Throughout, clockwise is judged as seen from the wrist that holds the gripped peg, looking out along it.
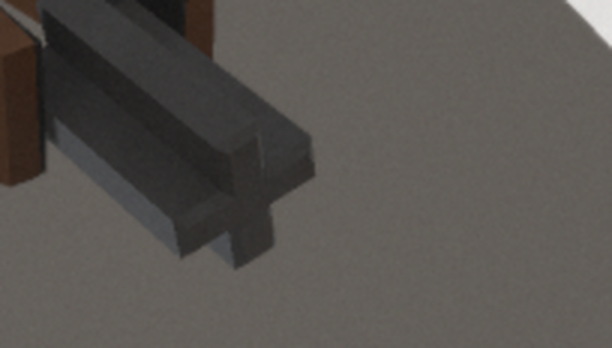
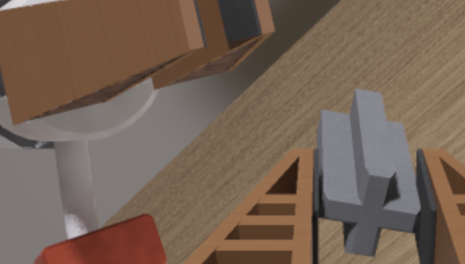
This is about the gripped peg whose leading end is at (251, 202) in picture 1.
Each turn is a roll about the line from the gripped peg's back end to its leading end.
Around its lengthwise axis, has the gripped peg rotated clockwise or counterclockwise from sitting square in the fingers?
clockwise
